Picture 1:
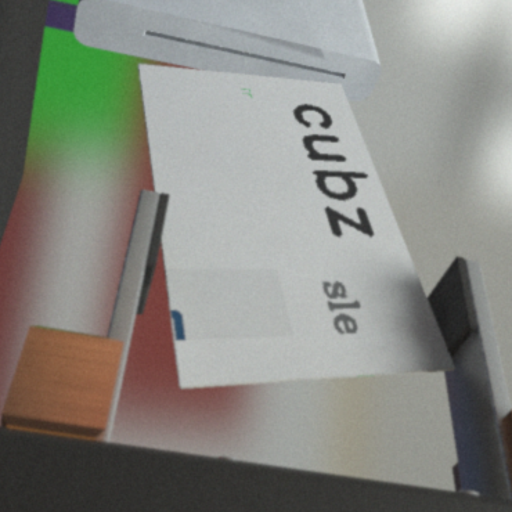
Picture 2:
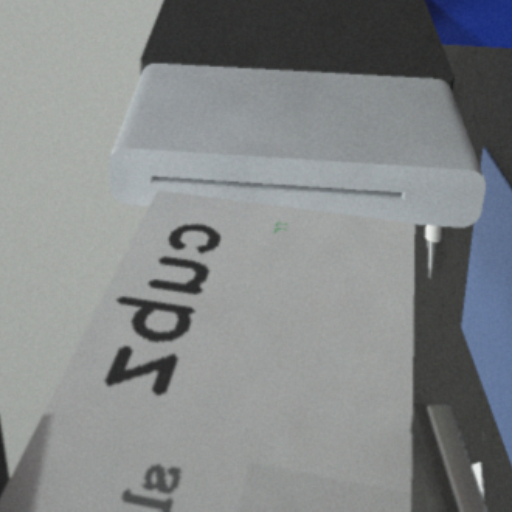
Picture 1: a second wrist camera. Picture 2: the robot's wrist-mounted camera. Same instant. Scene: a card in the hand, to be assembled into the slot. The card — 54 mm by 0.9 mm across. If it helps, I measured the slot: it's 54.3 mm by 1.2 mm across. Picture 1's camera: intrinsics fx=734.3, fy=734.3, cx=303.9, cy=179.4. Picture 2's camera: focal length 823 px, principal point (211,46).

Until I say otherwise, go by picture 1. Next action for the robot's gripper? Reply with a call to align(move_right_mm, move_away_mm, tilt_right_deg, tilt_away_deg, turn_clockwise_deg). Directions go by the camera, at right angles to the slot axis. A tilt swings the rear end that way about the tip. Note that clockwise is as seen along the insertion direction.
align(1.4, -0.2, -7, -2, 2)
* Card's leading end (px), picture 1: (244,75)
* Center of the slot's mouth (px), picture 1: (248,55)
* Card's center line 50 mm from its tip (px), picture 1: (285,225)
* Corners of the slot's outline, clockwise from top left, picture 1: (150,32), (340,73), (339,77), (149,36)
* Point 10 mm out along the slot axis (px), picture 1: (250,79)
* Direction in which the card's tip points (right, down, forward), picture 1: [-0.23, -0.73, 0.64]
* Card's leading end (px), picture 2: (281,207)
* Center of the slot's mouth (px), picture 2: (276,187)
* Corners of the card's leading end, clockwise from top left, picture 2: (163,190), (407,221), (407,225), (163,193)
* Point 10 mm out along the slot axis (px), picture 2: (275,215)
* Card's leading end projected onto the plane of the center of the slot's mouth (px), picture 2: (282,185)
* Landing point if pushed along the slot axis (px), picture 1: (243,56)
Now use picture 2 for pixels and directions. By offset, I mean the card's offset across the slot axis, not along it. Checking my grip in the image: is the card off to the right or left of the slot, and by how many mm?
Right, 1.3 mm
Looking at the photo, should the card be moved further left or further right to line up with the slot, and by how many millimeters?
Further left, 1.3 mm
